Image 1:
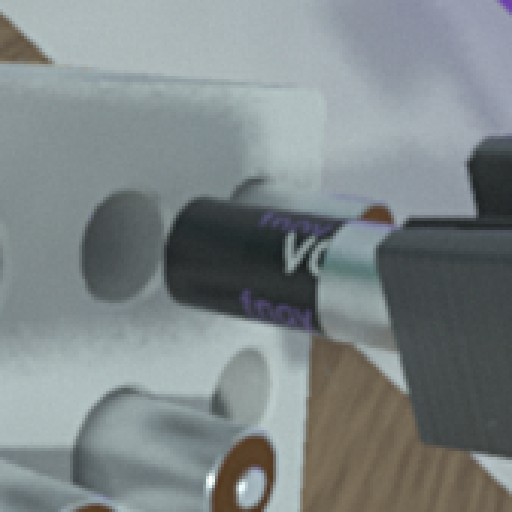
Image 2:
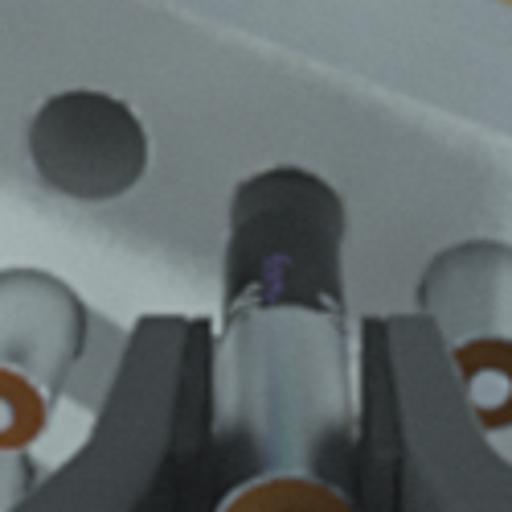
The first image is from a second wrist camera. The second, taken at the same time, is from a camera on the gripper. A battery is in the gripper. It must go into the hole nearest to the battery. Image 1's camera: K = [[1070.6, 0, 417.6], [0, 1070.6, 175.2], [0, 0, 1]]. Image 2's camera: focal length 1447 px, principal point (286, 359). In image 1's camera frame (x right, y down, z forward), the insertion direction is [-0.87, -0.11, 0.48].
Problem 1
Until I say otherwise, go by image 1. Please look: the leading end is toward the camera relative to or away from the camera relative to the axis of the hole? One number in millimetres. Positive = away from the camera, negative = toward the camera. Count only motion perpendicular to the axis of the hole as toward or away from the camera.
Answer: -0.7
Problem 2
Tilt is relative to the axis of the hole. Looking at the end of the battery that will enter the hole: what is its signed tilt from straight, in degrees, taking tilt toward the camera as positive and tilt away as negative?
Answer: 4°
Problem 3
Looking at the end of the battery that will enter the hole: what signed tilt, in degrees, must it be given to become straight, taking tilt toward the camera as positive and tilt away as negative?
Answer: -4°
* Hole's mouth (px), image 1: (128, 247)
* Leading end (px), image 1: (195, 251)
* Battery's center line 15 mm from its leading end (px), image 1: (297, 270)
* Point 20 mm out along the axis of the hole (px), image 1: (249, 271)
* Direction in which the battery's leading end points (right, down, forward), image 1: [-0.90, -0.13, 0.41]
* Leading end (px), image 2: (282, 258)
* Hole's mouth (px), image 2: (286, 224)
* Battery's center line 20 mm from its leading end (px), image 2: (284, 351)
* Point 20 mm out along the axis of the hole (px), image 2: (277, 302)
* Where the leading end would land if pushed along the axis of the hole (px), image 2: (287, 214)
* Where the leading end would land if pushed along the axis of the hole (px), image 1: (127, 238)
